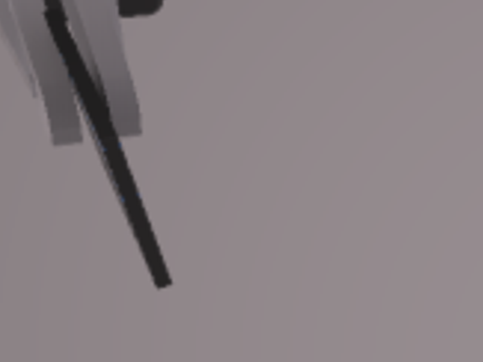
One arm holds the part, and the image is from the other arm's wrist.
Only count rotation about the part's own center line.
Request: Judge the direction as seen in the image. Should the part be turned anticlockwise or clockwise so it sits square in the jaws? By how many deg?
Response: 9° clockwise
